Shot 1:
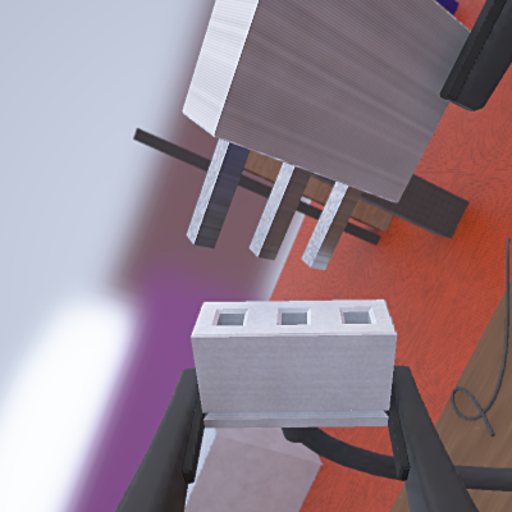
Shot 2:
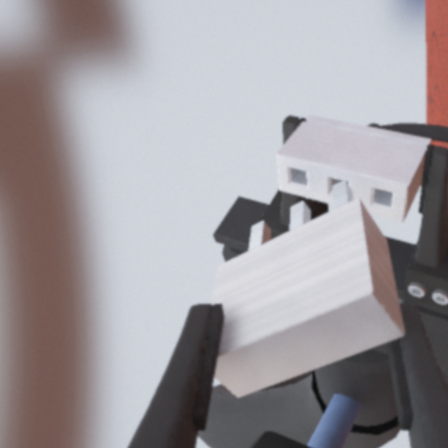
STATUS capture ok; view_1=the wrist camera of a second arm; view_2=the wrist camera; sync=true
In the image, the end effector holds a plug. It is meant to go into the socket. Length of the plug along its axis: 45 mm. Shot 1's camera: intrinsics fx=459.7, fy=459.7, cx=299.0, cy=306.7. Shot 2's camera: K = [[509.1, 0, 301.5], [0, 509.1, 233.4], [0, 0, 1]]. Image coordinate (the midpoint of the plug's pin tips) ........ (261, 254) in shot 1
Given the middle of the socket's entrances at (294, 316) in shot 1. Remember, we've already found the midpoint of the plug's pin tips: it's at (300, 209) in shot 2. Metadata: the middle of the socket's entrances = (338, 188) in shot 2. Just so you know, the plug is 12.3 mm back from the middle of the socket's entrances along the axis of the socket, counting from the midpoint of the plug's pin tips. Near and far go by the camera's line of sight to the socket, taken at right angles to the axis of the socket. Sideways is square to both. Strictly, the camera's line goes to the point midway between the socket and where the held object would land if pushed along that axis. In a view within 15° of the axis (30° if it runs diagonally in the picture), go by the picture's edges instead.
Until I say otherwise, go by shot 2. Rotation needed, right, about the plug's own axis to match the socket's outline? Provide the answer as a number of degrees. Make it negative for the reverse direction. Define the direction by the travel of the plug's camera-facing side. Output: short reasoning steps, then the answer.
Across its tip, its midline runs from (256, 231) to (348, 185)
Matched to the socket, that would run from (246, 209) to (355, 208)
So it's rolled about 31° left
Answer: 31
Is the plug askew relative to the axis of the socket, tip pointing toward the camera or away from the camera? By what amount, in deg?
away, 16°
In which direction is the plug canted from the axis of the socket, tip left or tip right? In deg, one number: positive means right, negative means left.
-19
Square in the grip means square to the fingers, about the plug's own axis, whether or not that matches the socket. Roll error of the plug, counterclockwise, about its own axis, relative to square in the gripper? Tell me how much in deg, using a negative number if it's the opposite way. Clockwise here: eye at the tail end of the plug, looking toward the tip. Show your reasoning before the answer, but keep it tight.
Across its tip, its midline runs from (256, 231) to (348, 185)
Square in the fingers, that would run from (246, 209) to (355, 208)
So it's rolled about 31° counterclockwise
Answer: 31
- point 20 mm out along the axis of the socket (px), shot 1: (291, 213)
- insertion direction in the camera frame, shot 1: [0.01, 0.87, 0.49]
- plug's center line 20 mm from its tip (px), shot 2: (299, 261)
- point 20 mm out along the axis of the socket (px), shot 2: (308, 236)
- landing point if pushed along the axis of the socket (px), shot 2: (319, 181)
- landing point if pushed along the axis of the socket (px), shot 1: (265, 314)
